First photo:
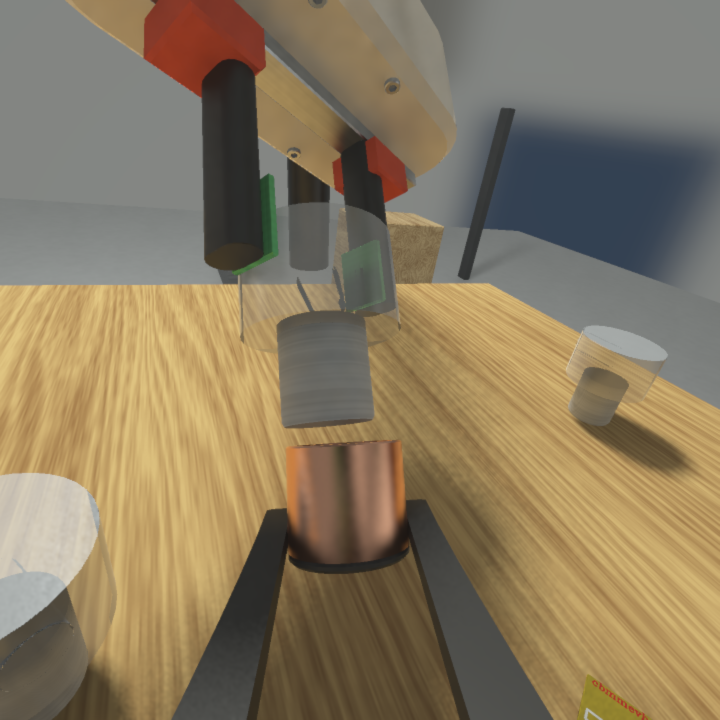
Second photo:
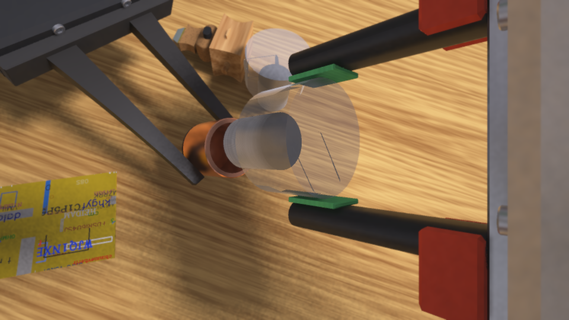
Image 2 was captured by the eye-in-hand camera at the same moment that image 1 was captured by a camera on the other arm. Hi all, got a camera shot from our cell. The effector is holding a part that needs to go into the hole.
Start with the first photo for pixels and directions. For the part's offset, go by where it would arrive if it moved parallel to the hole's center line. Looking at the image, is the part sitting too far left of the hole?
Yes
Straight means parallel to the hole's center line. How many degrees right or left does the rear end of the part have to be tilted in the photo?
2° right.
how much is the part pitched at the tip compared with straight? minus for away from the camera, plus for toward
+2°
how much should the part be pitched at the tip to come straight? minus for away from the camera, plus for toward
-2°
